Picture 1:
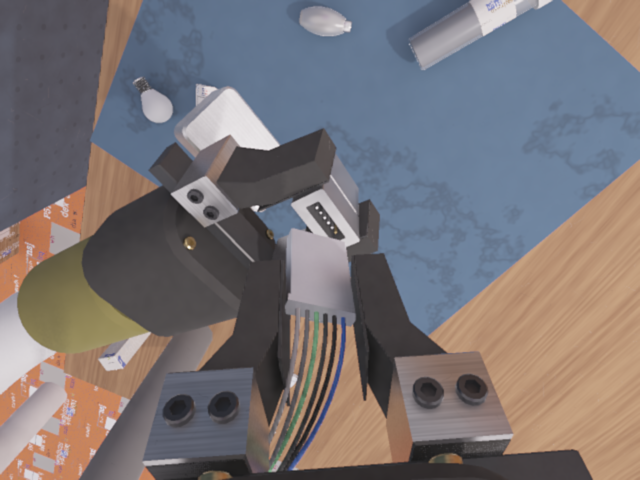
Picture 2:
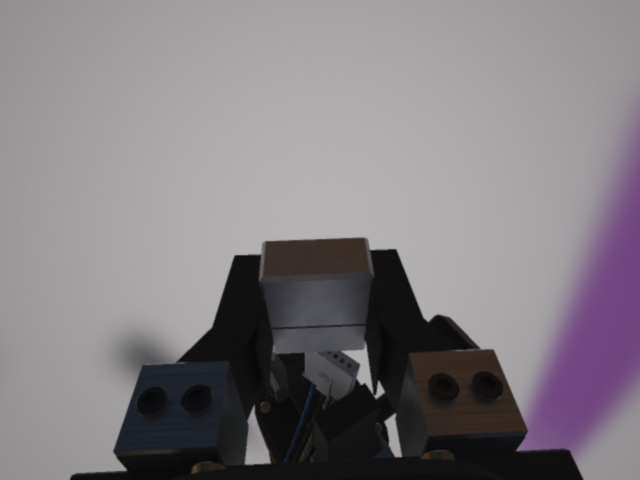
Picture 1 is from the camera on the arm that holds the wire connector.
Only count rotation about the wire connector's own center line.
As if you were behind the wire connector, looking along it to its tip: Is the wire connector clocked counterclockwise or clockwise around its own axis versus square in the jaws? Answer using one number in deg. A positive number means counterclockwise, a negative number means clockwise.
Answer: -23.2

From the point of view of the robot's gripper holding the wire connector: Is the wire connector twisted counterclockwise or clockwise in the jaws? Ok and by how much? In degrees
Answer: Clockwise, 23.2°

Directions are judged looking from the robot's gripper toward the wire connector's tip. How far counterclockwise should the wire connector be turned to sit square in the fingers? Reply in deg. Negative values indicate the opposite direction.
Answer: 23.2

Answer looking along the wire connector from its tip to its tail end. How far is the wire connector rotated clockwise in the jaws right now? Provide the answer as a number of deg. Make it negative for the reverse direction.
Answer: -23.2
